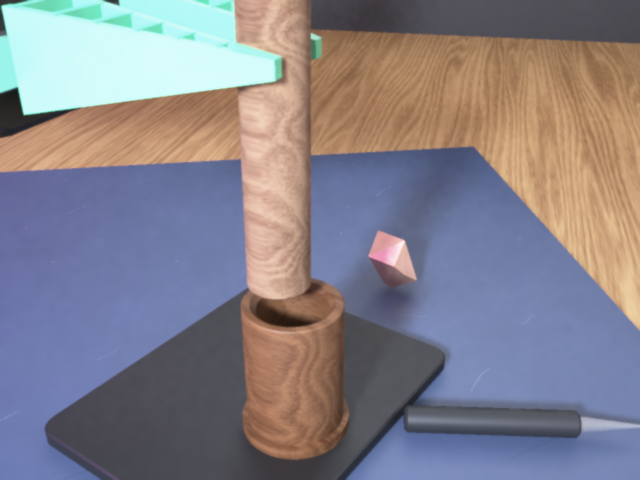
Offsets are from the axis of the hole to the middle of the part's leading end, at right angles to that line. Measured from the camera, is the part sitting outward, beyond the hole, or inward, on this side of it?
Outward
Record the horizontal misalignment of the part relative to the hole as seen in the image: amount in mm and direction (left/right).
4.2 mm left
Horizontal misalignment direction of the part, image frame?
left
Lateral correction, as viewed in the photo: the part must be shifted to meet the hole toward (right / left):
Right
